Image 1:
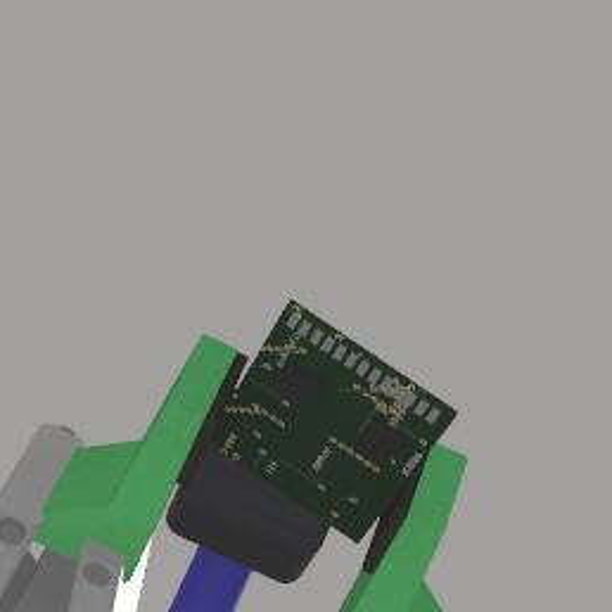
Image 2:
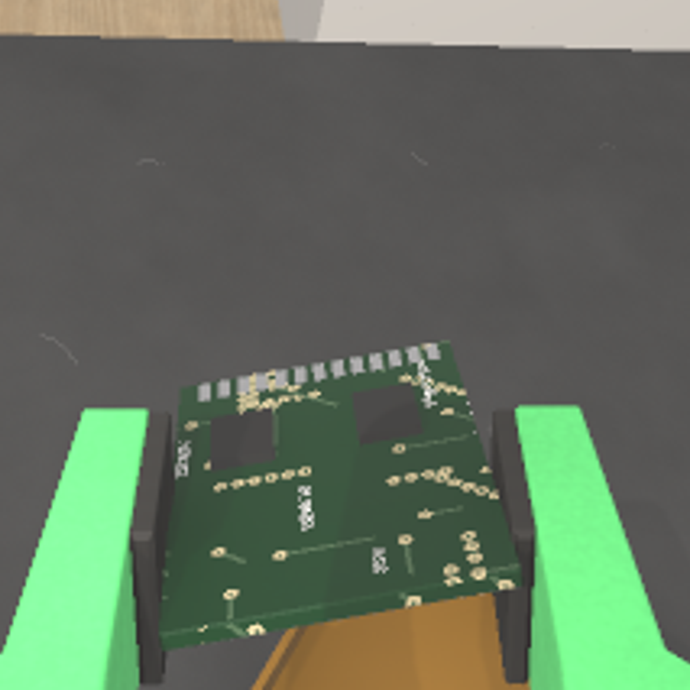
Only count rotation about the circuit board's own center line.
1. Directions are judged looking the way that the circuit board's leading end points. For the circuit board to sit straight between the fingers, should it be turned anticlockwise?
no

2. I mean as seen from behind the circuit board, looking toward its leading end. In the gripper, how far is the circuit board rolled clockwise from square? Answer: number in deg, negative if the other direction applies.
-9

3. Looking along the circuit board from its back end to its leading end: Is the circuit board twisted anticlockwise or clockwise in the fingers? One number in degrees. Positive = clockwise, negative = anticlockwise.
-9
